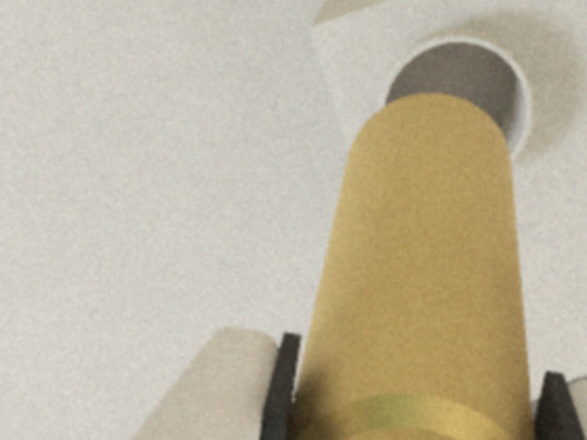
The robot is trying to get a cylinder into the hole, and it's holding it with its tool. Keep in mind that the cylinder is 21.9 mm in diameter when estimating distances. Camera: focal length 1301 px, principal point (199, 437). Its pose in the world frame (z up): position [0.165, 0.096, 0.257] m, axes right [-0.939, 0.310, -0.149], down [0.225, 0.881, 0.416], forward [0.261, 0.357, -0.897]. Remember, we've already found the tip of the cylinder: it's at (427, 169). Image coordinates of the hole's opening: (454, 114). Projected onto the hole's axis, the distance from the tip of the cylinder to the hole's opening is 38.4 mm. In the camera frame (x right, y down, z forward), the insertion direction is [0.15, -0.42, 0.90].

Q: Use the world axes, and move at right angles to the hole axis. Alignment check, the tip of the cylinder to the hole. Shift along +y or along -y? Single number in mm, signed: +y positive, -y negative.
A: +1.4
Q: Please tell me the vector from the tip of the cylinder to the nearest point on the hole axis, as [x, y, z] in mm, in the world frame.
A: [-4.3, 1.4, 0.0]
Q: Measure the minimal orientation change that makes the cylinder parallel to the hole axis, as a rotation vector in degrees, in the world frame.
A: [6, -3, 0]
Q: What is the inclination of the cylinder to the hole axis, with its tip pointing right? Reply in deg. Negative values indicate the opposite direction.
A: +1.3
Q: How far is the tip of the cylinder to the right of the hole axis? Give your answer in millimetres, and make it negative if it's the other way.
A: -4.5
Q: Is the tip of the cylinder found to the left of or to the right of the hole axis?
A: left
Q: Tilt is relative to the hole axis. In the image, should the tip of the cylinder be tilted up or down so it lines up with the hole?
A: down
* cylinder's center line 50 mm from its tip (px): (416, 338)
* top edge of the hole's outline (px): (460, 41)
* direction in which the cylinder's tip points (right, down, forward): [0.17, -0.52, 0.84]
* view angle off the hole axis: 11.0 deg
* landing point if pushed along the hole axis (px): (426, 113)
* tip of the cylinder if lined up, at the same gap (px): (462, 169)
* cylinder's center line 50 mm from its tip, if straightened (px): (432, 284)
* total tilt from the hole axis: 7.0 deg
